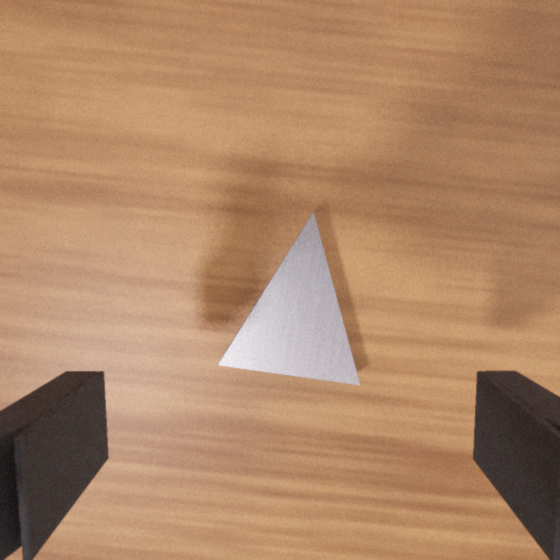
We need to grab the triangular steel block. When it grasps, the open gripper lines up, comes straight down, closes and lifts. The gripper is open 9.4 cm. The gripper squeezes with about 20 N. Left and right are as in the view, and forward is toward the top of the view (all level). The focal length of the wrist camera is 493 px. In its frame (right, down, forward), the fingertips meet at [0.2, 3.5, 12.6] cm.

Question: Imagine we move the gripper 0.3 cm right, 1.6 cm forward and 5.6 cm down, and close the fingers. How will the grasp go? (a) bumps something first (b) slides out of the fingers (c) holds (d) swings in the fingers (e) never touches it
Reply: c
